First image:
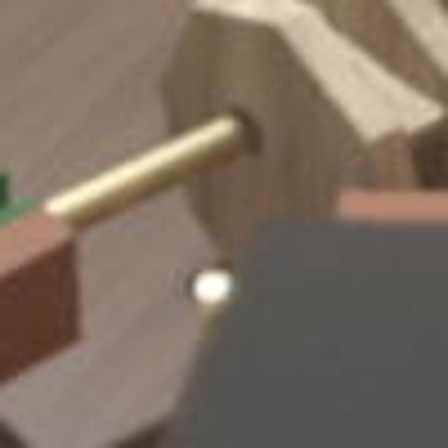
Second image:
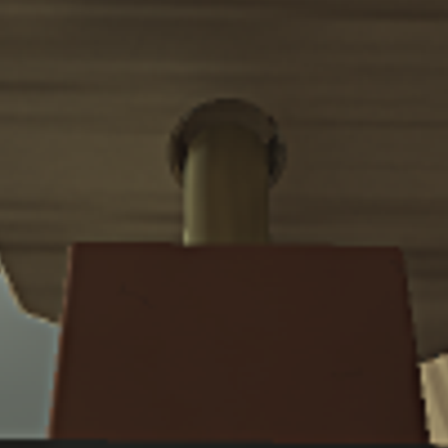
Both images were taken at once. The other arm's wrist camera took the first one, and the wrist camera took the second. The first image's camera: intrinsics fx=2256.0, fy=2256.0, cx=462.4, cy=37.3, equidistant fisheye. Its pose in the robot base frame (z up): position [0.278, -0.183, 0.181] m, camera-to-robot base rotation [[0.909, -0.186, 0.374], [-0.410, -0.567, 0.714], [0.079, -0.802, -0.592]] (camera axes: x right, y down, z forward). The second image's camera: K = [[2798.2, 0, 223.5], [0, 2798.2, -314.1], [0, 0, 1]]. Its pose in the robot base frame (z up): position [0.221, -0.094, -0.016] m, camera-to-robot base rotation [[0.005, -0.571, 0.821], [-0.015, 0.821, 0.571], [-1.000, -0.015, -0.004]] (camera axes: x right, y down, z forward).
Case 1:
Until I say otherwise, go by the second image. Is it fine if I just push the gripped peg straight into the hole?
Yes. It's lined up and straight, so slide it straight in.
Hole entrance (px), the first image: [244, 132]
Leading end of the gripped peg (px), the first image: [241, 131]
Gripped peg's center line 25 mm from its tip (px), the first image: [95, 201]
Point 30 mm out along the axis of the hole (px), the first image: [67, 218]
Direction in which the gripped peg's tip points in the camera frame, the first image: [0.73, -0.35, 0.58]
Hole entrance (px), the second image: [227, 153]
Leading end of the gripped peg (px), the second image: [227, 159]
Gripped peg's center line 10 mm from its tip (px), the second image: [227, 226]
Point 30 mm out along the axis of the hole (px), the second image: [227, 373]
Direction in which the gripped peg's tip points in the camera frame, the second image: [0.00, -0.28, 0.96]
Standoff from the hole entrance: 0 mm
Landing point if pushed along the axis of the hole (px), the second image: [227, 158]
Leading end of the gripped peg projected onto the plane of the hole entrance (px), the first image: [242, 131]
